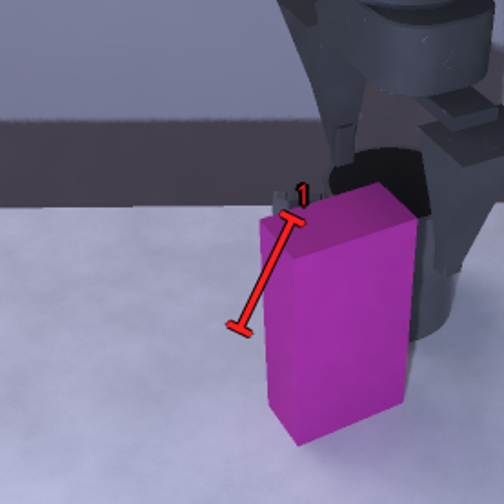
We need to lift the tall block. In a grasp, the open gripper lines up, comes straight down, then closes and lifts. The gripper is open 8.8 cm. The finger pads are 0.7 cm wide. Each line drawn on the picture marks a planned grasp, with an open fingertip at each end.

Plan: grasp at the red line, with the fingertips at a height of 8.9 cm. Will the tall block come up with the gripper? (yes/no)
no
